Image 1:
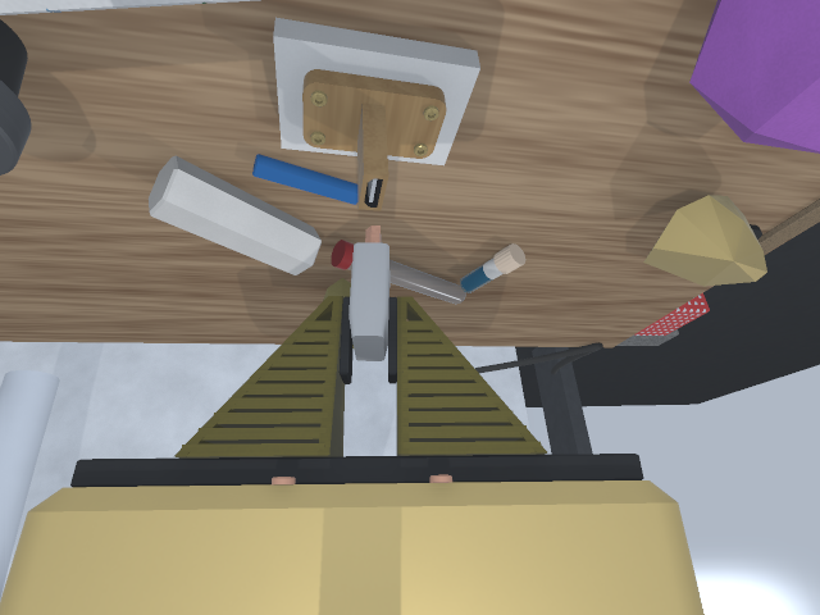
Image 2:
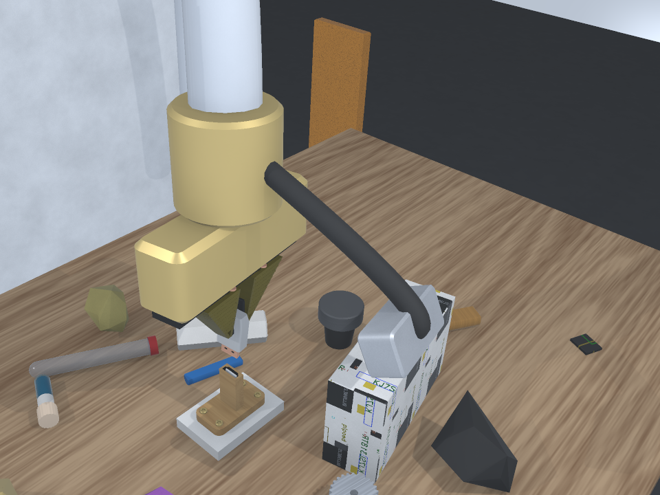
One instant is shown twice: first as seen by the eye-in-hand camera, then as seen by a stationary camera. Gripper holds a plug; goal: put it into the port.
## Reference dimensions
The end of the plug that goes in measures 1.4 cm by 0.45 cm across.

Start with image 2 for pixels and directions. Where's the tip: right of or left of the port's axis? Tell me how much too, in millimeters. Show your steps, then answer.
Tip at [230, 352], port at [231, 371]
Gap along the axis ≈ 18.5 mm
Pushed straight in, it lands at [231, 371]
Its miss has a component of 0.2 px right
Scale that way ≈ 1.37 px/mm
Offset = 0.2 / 1.37 = 0.1 mm
Answer: right, 0.1 mm
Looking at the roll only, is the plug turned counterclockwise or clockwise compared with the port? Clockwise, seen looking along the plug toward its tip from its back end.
counterclockwise
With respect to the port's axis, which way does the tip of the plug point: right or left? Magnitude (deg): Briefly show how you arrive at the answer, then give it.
Tip at [230, 352]
10 mm back along its center line: [231, 342]
If it were straight, that would be at [230, 342]
The difference has a component of 1.3 px right
At about 1.42 px/mm, that's 1.3 / 1.42 = 0.9 mm
Its back end leans asin(0.9 / 10) = 5° that way, so its tip points left
Answer: left, 5 degrees
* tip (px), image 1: [373, 239]
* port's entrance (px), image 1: [372, 193]
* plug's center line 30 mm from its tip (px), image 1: [370, 323]
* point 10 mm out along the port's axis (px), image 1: [373, 217]
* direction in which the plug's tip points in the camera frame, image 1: [-0.01, -0.87, 0.50]
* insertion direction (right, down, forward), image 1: [-0.06, -0.90, 0.44]
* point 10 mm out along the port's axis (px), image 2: [230, 361]
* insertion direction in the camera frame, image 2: [-0.06, 0.83, 0.56]
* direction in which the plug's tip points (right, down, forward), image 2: [-0.14, 0.83, 0.55]
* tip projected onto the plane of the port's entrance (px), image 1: [372, 193]
